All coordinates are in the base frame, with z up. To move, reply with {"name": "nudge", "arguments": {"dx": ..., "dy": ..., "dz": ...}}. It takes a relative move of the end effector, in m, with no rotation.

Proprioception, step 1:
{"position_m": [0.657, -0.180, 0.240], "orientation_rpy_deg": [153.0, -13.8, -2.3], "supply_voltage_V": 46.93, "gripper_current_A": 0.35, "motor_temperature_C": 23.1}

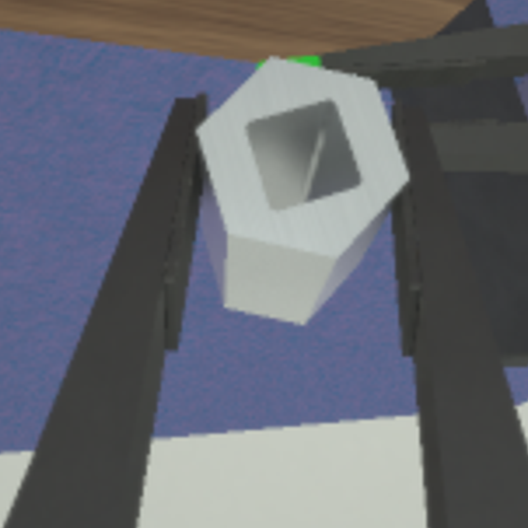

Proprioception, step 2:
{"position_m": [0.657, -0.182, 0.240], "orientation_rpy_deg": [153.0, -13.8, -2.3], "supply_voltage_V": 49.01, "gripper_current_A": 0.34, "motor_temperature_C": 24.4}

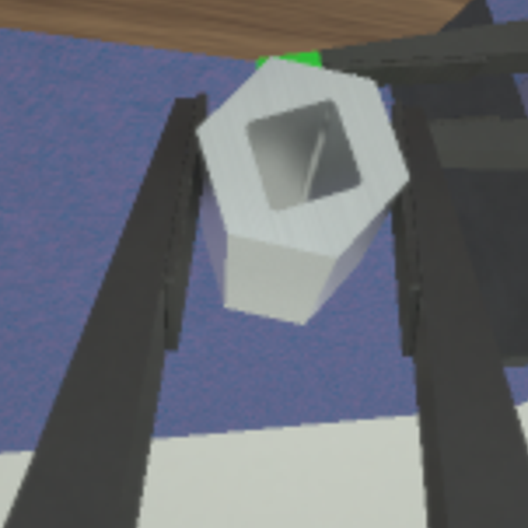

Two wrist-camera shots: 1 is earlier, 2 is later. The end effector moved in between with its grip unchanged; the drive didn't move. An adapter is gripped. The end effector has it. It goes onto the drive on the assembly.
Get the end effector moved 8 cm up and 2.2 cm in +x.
{"name": "nudge", "arguments": {"dx": 0.022, "dy": 0.000, "dz": 0.080}}

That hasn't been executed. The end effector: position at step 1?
[0.657, -0.180, 0.240]
